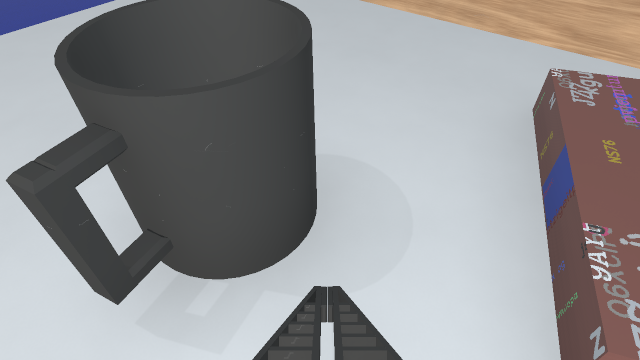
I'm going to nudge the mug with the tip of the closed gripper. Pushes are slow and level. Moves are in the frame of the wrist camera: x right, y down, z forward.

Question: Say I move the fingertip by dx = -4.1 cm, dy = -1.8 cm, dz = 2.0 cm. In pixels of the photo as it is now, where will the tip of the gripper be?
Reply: (228, 236)

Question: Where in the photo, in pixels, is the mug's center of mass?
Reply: (210, 156)

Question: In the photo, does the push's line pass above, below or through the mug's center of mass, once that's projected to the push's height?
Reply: Below it

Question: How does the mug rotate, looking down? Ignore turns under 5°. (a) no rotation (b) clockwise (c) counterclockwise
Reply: b
